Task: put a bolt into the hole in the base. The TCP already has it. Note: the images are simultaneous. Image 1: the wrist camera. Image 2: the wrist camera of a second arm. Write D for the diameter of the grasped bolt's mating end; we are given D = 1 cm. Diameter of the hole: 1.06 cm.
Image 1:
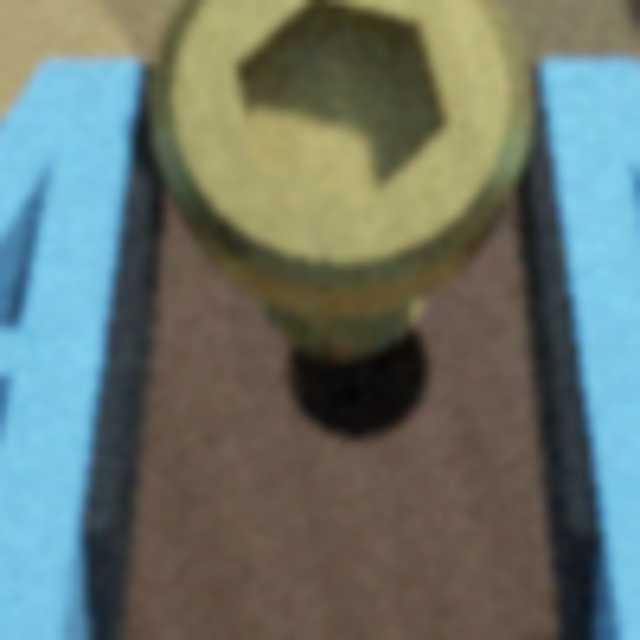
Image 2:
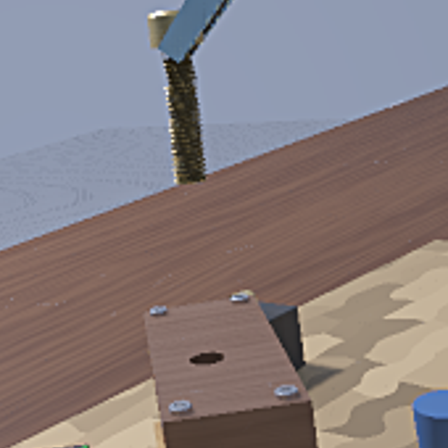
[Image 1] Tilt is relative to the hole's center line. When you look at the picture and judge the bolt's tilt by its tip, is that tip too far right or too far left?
The tip is too far left.

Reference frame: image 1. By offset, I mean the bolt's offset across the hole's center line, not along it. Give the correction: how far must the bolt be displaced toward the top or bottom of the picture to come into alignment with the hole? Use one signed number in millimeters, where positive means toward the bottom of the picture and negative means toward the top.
-3 mm

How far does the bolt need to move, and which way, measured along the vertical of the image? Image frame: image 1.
3 mm toward the top

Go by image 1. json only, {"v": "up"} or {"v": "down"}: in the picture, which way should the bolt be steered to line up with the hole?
{"v": "up"}

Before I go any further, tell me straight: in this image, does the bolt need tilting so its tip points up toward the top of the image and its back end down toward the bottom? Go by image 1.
No

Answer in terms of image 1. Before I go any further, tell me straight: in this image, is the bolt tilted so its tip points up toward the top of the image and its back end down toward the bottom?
Yes

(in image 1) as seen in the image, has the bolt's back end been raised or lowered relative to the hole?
it's been lowered.
